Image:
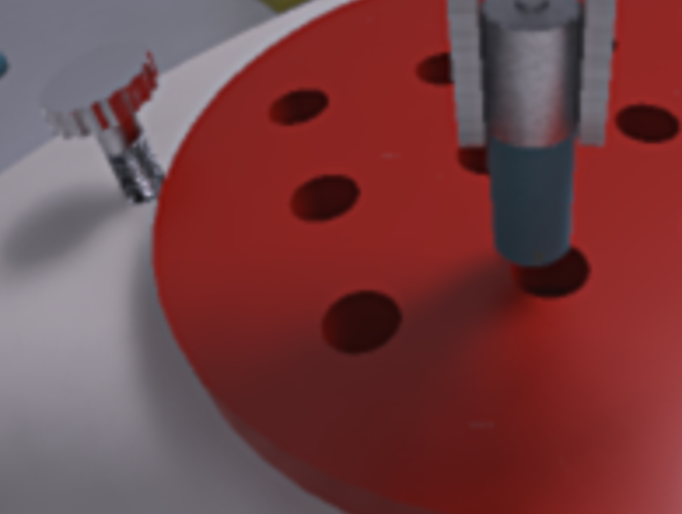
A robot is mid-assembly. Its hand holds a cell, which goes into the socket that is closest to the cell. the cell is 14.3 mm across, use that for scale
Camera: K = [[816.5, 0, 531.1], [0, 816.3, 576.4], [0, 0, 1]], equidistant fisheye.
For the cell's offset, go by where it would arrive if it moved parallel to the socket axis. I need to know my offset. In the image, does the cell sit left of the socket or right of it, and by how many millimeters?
Left of it, 3.6 mm
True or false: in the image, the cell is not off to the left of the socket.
False
